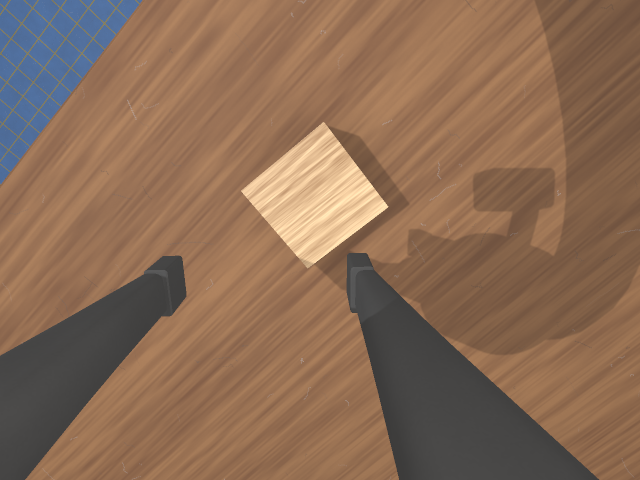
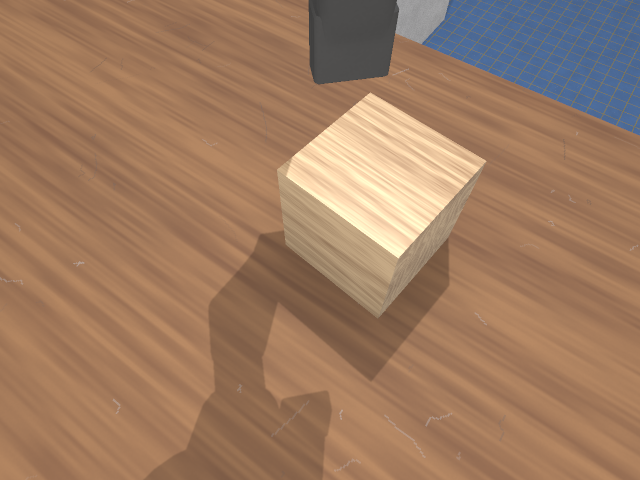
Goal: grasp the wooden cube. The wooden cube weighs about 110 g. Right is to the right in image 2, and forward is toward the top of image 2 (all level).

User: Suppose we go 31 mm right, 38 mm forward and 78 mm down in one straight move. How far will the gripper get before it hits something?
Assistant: About 72 mm
